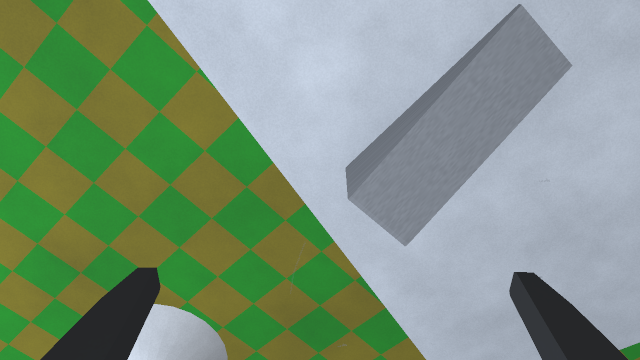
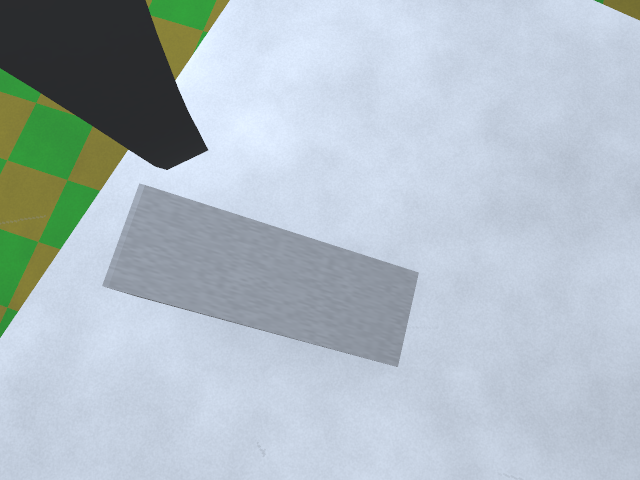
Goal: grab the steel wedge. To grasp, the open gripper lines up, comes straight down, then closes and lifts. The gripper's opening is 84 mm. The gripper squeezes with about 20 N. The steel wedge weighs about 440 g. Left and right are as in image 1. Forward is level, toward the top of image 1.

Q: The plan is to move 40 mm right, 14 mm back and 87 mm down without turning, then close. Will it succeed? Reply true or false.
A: false
